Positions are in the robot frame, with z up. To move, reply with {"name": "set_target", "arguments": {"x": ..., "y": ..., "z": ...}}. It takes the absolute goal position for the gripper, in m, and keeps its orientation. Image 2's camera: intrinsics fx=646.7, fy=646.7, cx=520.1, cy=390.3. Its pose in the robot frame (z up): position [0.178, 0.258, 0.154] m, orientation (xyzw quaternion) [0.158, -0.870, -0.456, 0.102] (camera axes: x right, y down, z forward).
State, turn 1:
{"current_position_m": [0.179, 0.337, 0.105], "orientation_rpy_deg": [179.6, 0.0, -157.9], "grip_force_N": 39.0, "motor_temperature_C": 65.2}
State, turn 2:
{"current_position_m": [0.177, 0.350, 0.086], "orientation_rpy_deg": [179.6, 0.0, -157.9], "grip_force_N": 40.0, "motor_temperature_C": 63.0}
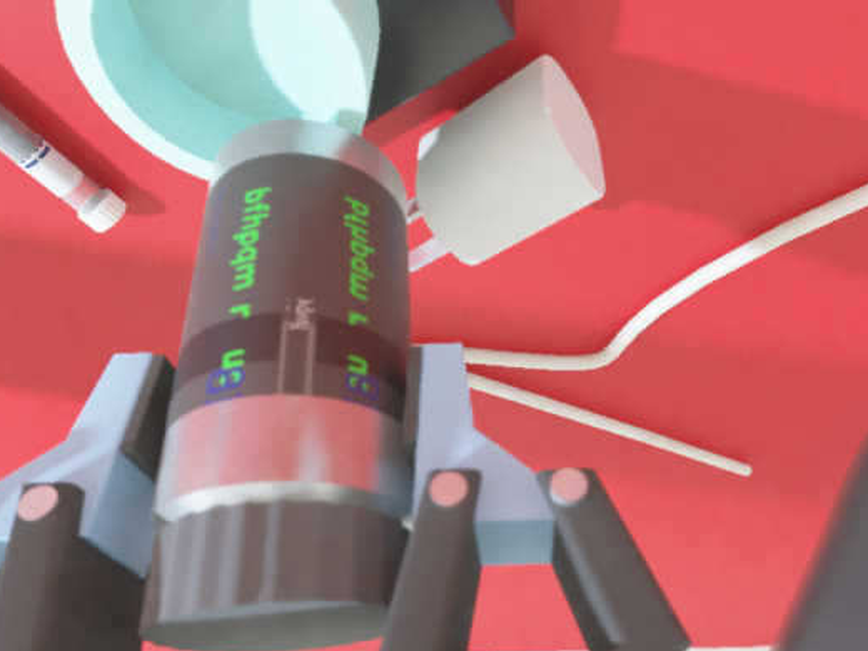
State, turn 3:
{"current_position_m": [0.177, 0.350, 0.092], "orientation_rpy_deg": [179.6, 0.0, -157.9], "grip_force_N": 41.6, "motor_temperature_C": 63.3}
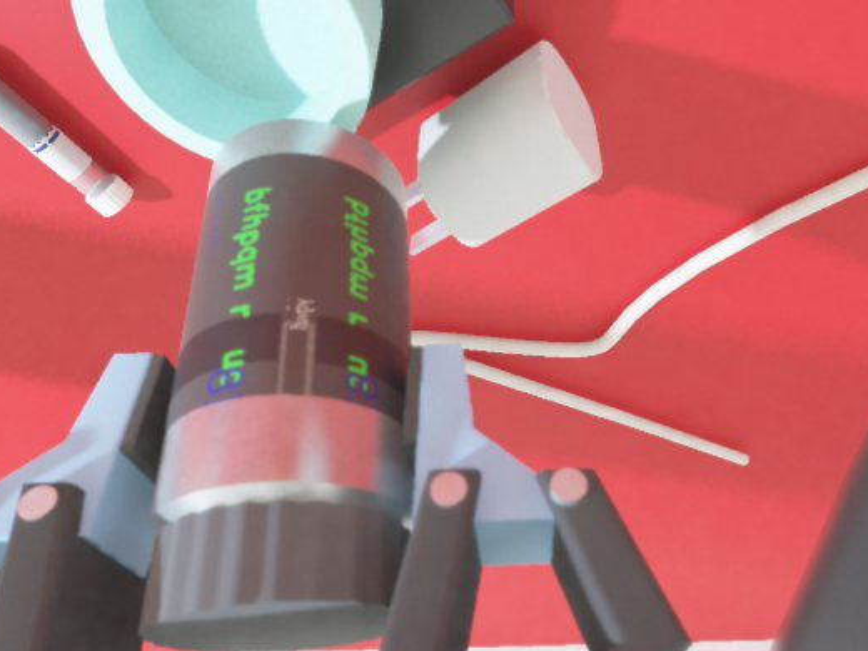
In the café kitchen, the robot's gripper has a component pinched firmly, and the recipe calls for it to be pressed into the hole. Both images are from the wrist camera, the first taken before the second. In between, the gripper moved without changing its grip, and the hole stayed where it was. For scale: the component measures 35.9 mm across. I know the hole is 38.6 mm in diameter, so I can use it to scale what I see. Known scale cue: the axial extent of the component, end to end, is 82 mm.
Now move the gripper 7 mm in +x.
{"name": "set_target", "arguments": {"x": 0.184, "y": 0.350, "z": 0.092}}
